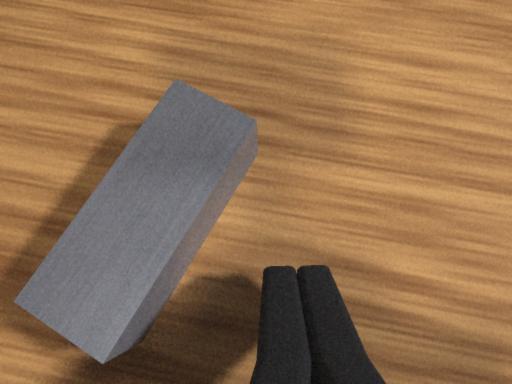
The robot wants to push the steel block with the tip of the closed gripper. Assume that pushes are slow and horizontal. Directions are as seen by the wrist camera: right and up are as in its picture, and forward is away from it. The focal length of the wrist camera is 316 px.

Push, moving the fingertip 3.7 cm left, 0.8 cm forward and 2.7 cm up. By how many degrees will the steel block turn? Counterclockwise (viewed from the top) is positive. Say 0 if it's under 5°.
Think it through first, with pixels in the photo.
The push goes from (295, 293) to (177, 201).
In the photo, it goes mostly left.
The center of mass is at (158, 213).
The push's line passes above the center of mass.
Pushing left, above the center of mass, turns it counterclockwise.
Answer: 26

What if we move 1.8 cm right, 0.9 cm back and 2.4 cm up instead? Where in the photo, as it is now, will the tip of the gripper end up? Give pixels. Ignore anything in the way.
(368, 216)

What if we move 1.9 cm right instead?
(360, 293)
